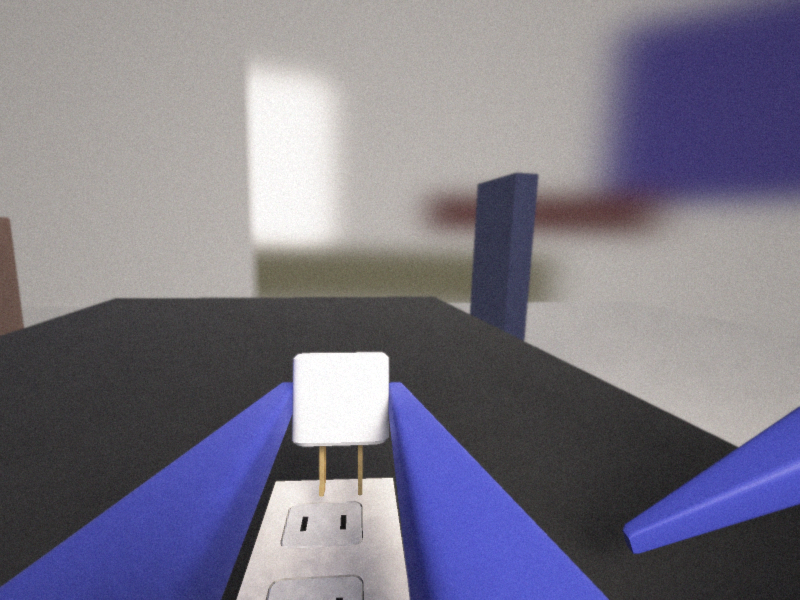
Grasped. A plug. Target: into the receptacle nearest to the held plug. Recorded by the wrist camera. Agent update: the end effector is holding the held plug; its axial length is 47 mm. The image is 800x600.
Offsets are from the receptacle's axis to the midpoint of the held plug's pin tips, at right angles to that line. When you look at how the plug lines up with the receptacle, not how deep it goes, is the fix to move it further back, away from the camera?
No

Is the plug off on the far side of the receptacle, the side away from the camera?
Yes

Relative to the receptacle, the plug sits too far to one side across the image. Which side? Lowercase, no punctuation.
right

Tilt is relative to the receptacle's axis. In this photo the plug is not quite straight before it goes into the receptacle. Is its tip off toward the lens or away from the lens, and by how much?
Toward the lens, 15°

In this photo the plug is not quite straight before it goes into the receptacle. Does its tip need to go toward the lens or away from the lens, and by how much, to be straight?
Away from the lens, 15°
